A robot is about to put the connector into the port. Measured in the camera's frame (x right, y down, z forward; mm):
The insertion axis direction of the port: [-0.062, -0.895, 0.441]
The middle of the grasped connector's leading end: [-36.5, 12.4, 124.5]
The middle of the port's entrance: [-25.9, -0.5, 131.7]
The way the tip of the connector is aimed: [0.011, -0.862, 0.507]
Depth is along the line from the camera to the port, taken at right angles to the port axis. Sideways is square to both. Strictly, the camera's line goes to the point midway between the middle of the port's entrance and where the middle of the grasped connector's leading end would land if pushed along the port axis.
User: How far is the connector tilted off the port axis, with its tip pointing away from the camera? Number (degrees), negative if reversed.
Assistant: 3.2

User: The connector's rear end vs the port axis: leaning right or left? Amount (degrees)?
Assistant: 5.0 deg left

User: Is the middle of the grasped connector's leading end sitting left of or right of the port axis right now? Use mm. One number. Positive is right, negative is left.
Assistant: -11.3
